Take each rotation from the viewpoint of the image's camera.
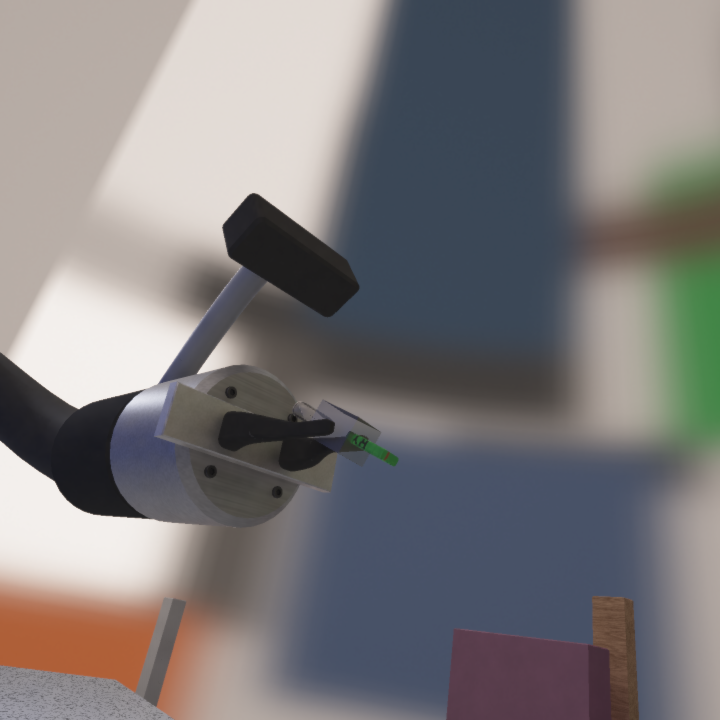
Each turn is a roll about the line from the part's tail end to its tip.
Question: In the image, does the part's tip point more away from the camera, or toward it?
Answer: toward
